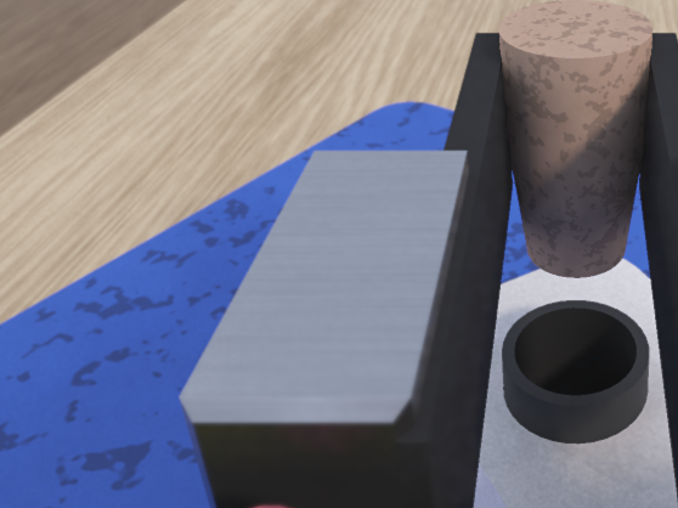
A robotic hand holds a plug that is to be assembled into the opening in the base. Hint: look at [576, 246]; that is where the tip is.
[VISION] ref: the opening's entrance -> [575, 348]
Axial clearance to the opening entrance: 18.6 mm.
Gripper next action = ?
It's lined up and straight, so push it straight in.
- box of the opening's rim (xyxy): [514, 307, 636, 395]
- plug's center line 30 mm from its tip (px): [575, 48]
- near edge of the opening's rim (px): [575, 395]
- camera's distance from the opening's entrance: 13.2 cm
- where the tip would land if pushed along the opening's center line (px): [576, 348]
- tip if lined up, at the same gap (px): [575, 247]
